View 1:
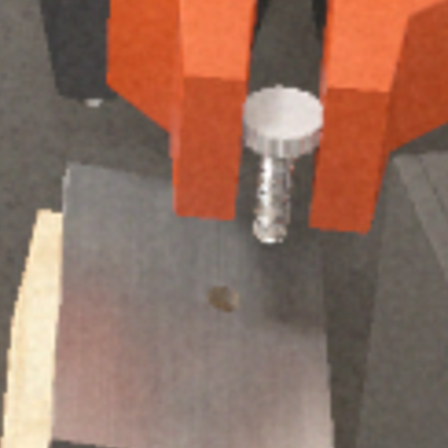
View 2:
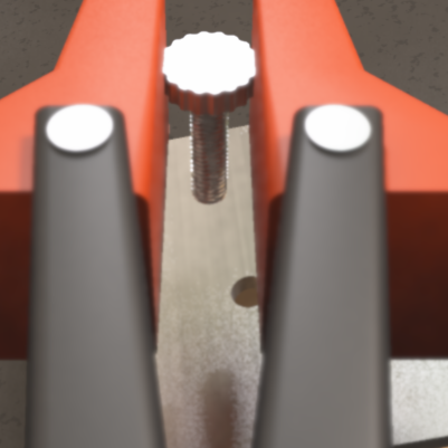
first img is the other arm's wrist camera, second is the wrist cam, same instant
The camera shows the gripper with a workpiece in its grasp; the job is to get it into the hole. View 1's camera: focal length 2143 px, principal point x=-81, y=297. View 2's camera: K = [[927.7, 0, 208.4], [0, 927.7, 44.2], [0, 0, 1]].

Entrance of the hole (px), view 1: x=224, y=298
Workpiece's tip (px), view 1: x=269, y=232
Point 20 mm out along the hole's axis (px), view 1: x=263, y=181
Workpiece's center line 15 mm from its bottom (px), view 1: x=280, y=136
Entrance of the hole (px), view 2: x=249, y=291
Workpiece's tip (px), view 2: x=209, y=192
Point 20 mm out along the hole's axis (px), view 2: x=221, y=174
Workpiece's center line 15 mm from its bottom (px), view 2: x=209, y=88
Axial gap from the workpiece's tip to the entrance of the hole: 15 mm
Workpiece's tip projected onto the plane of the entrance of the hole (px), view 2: x=230, y=275
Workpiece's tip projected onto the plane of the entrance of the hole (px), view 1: x=240, y=317
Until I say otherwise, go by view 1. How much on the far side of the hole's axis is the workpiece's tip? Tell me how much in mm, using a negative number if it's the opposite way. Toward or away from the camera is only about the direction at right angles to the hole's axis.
-2
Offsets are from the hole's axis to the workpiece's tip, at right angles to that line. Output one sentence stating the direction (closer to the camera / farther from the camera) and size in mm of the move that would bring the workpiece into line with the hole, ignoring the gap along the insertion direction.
Move it 2 mm farther from the camera.
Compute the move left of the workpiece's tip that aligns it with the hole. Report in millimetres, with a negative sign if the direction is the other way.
3
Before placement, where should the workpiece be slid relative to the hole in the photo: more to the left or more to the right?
It should be slid more to the left.
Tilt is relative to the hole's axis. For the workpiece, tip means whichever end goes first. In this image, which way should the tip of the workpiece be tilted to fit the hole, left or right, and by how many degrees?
Left, 10 degrees
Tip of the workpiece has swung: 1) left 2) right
2
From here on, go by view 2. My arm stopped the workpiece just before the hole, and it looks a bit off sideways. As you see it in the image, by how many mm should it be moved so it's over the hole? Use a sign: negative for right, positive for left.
-2 mm
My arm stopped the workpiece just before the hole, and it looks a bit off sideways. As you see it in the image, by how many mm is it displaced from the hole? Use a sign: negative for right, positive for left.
+2 mm
